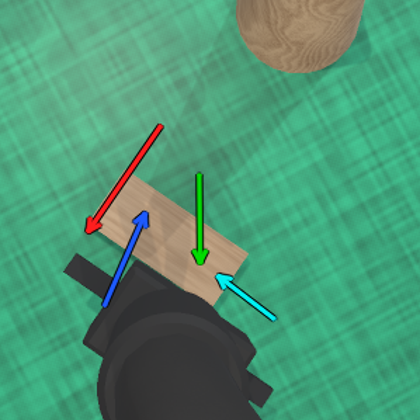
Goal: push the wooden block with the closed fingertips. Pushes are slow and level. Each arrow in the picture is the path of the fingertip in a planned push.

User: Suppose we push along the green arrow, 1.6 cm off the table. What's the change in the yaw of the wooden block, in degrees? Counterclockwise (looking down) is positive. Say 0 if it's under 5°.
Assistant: -29
